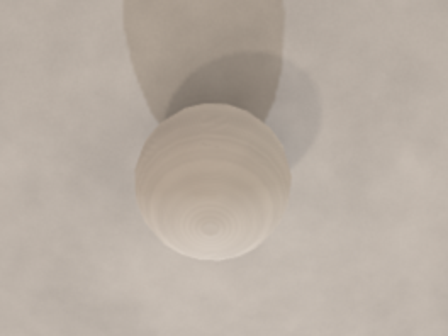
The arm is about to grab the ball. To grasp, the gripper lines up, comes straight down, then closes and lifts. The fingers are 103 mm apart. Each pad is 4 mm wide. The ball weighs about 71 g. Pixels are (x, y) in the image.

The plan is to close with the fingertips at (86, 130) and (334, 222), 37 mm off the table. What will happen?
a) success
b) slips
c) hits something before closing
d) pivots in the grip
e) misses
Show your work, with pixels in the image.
Way in: clear.
The fingers overlap it by 24 mm from their tips.
Width at the pads: 57 mm
Once gripped, the pads press on it about 15° from head-on.
Weight: about 71 g
Center of mass: (212, 181), 6 mm horizontally from the middle of where it's gripped
The pads can hold that.
Answer: a
